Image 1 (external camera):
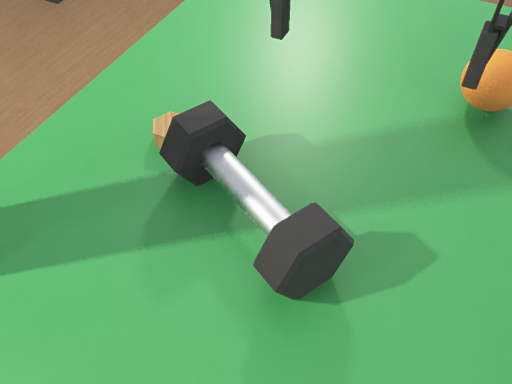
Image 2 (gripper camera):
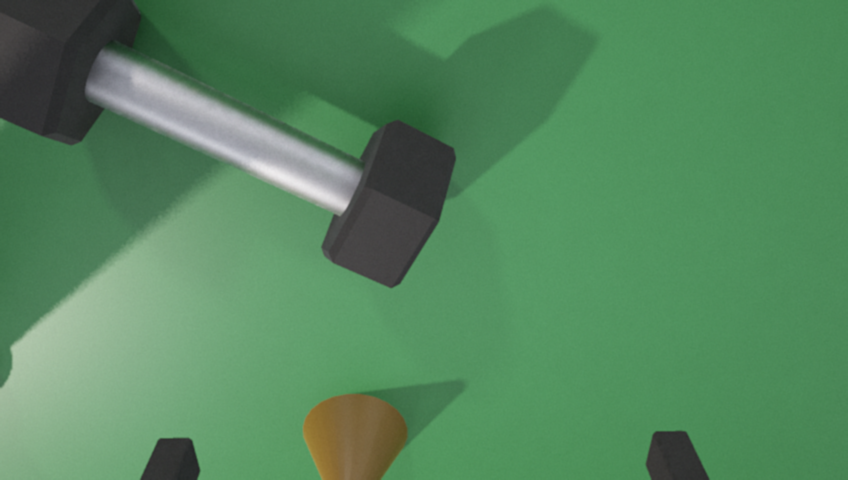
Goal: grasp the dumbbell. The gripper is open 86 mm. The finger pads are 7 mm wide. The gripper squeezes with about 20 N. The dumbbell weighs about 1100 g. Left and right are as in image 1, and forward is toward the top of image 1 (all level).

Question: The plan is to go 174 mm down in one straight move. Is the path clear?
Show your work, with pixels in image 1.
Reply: Path of the gripper's tip: (369, 57) to (330, 258)
Height above the table: 176 mm to 2 mm
After 135 mm, a finger hits the dumbbell at (274, 209).
Answer: No
